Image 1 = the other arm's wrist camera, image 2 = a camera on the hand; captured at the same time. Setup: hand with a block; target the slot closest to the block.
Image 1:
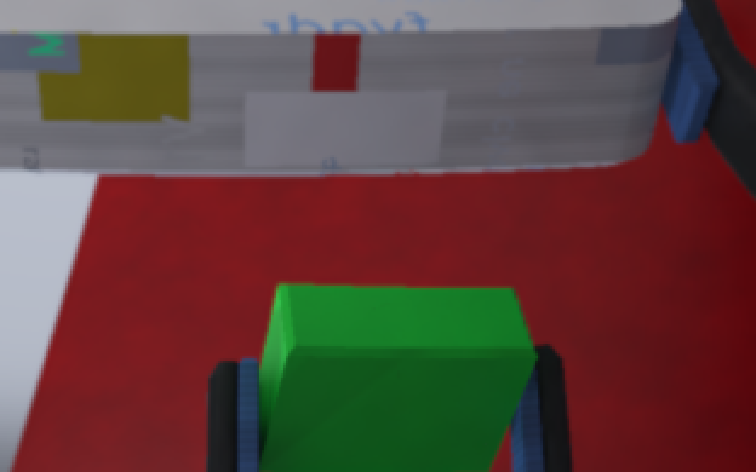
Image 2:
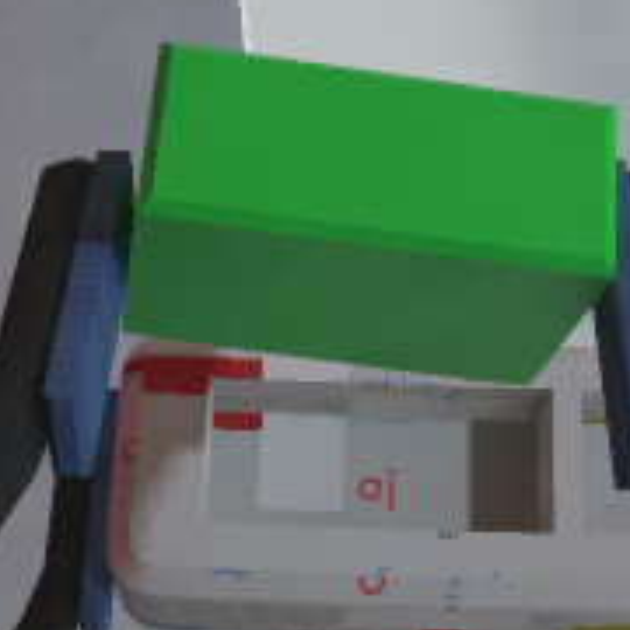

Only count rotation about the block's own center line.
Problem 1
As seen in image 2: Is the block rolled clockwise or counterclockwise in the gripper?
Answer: clockwise
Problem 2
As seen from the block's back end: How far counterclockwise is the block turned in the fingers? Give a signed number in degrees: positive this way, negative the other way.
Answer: -3
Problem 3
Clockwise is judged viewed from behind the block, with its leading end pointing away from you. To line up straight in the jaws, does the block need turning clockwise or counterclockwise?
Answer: counterclockwise
